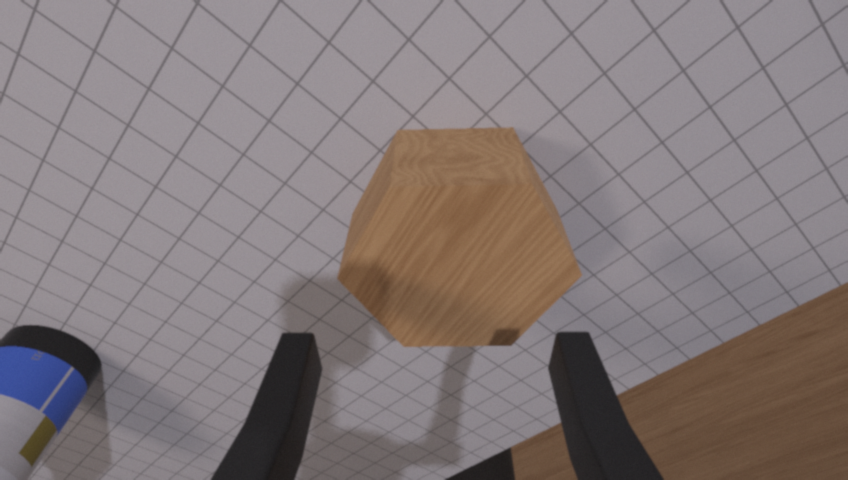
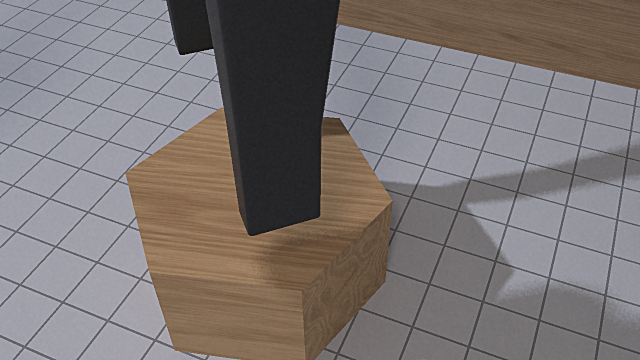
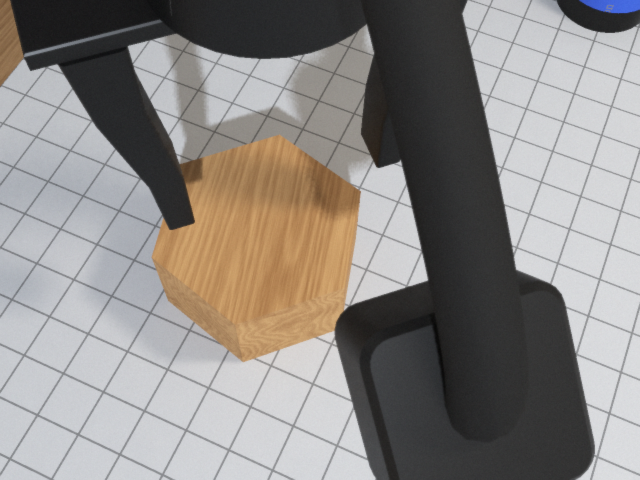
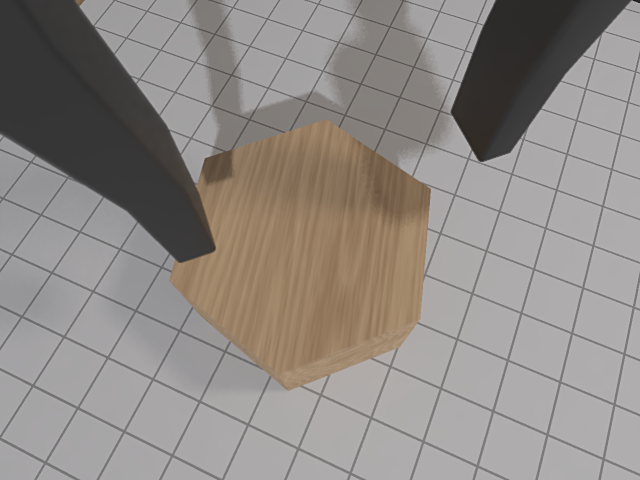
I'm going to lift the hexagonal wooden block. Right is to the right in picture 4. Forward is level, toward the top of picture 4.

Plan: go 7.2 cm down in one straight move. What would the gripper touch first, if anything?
The hexagonal wooden block
